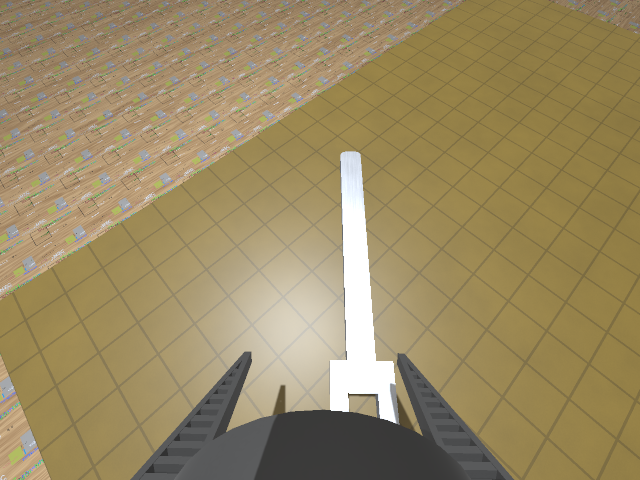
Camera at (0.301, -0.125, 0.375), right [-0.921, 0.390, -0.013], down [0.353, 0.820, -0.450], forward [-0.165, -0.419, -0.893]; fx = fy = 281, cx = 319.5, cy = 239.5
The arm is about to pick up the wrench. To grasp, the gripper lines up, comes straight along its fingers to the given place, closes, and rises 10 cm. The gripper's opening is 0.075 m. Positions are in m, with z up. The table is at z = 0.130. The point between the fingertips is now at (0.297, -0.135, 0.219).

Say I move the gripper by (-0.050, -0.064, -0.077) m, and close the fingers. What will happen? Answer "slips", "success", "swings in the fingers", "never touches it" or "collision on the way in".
success
